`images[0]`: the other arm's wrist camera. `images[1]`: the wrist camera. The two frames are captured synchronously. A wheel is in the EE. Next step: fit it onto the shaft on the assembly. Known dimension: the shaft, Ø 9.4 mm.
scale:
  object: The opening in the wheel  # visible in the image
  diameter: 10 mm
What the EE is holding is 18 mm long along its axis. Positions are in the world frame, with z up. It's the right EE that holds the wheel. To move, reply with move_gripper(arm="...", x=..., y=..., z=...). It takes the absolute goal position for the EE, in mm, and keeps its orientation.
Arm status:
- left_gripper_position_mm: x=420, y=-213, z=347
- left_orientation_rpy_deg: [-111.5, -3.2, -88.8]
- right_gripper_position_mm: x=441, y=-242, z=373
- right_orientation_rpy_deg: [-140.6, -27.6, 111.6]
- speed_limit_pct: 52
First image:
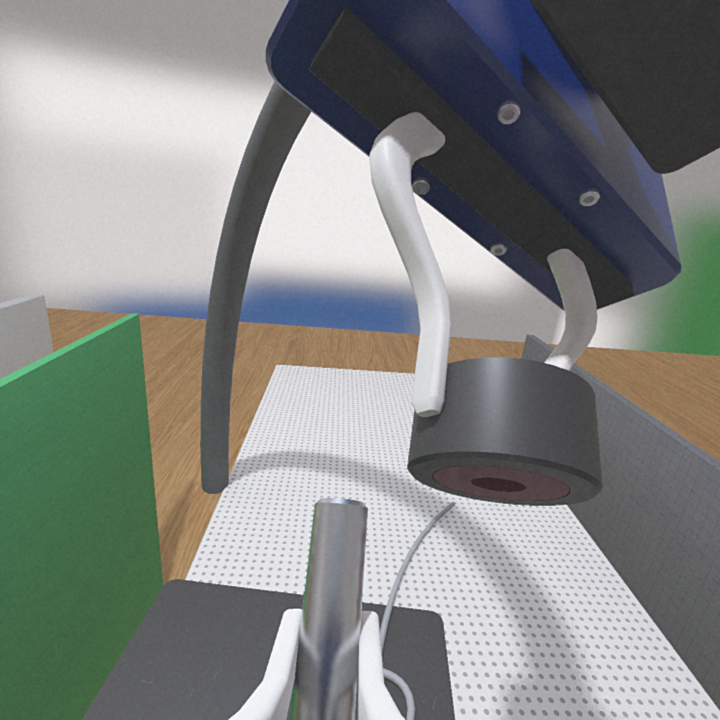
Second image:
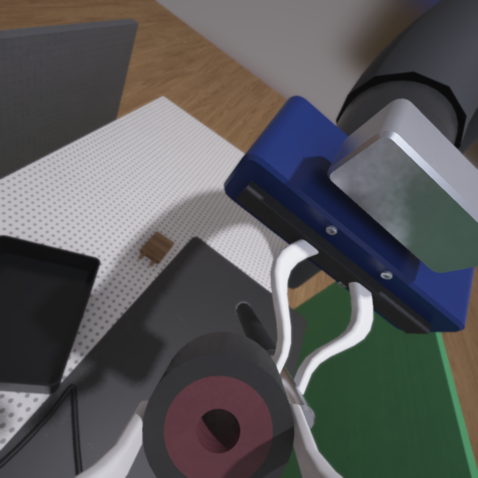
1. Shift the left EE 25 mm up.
move_gripper(arm="left", x=420, y=-213, z=372)
